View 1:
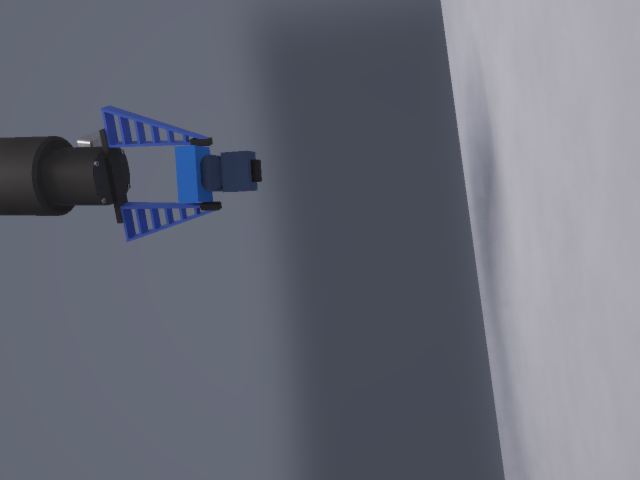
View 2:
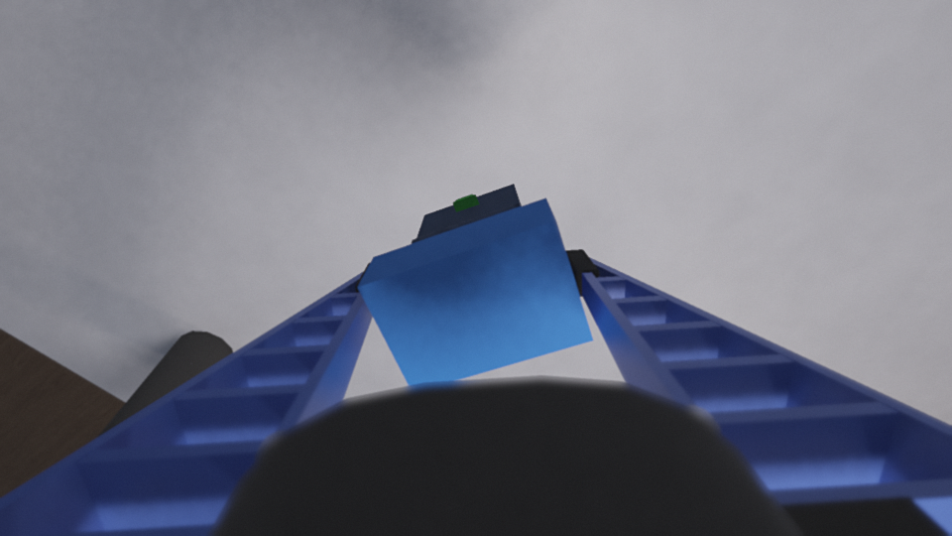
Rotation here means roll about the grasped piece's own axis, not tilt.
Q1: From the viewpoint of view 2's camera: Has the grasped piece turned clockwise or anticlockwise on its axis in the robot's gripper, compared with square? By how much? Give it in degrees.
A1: anticlockwise, 17°
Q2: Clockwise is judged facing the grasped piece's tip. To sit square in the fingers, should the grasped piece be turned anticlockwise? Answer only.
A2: yes
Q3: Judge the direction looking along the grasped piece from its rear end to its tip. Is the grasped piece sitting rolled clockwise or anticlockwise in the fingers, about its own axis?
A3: anticlockwise
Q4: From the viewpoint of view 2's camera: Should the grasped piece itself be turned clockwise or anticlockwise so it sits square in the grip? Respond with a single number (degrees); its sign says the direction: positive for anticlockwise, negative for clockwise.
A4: -17
